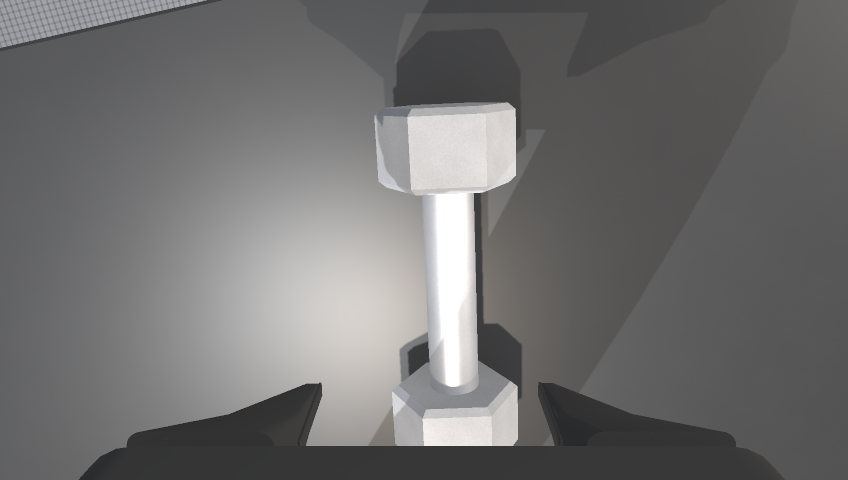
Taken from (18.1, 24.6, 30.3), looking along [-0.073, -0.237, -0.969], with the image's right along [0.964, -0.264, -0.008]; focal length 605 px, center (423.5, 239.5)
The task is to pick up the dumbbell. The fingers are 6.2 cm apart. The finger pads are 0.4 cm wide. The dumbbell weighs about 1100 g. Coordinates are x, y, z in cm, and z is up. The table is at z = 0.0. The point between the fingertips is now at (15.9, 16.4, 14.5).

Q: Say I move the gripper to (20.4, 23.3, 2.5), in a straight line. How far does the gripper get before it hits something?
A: About 11.5 cm
